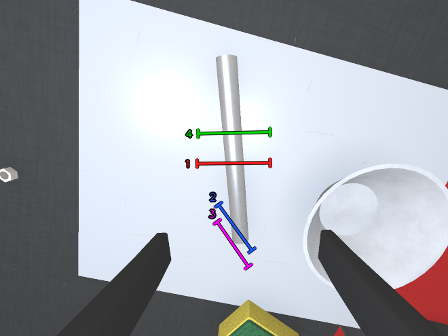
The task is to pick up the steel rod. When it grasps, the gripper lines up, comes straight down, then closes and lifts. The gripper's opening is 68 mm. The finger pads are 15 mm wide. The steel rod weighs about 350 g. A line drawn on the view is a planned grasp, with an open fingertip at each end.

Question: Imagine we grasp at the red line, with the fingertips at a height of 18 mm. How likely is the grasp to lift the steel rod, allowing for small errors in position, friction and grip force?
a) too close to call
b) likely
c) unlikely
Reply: c
